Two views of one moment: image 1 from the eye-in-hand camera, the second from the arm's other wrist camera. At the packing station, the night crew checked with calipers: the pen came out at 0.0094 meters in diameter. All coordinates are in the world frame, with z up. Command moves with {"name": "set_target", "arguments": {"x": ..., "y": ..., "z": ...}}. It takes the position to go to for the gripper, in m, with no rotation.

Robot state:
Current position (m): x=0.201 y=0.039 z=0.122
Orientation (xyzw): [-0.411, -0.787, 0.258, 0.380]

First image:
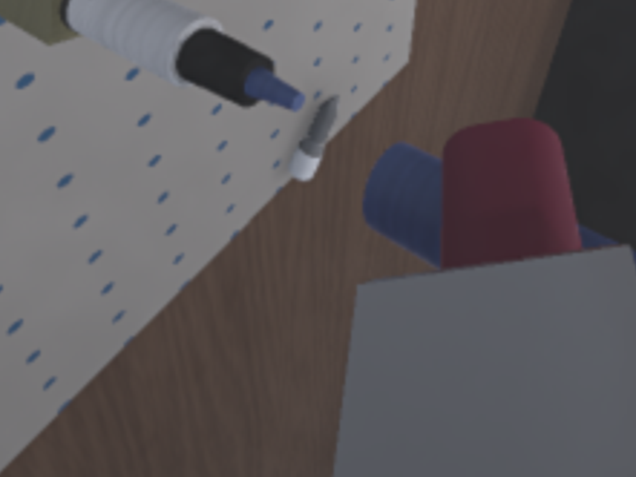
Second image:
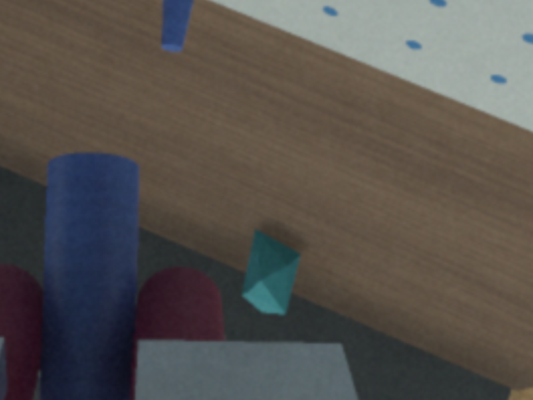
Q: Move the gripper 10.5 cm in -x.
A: {"name": "set_target", "arguments": {"x": 0.096, "y": 0.039, "z": 0.122}}
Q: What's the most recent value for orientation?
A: [-0.411, -0.787, 0.258, 0.380]
